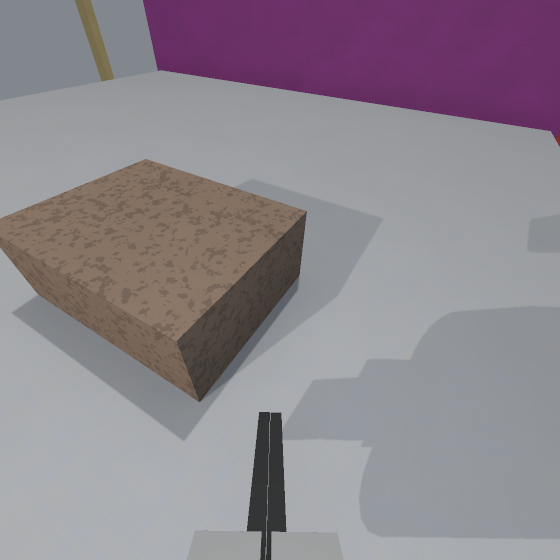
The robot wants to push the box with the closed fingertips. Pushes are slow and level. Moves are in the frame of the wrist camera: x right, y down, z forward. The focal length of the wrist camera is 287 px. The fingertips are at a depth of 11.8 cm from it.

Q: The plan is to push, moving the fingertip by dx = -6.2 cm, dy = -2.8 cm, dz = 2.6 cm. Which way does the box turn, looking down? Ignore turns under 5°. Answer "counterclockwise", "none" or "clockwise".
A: clockwise
